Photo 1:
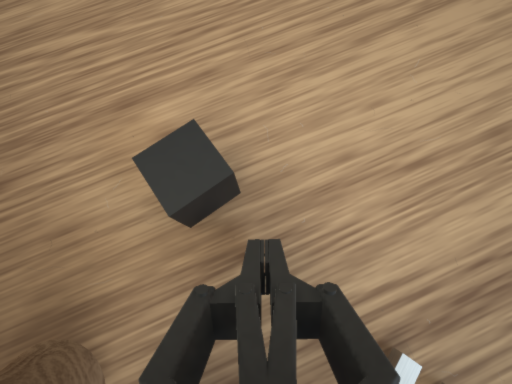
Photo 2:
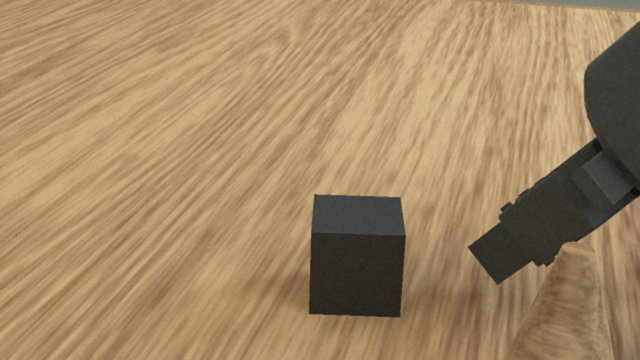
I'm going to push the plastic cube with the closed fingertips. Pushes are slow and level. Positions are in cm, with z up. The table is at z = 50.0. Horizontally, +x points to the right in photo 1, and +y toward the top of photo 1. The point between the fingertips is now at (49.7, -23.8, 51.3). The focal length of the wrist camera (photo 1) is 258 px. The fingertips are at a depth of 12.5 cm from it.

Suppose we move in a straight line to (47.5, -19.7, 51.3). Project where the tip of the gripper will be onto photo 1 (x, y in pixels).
(222, 175)

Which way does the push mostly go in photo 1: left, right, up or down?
up

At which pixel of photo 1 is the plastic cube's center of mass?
(192, 177)

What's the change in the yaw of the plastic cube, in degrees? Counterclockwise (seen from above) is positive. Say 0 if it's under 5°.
26

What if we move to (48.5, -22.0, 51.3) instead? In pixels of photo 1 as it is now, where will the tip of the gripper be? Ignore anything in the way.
(240, 217)
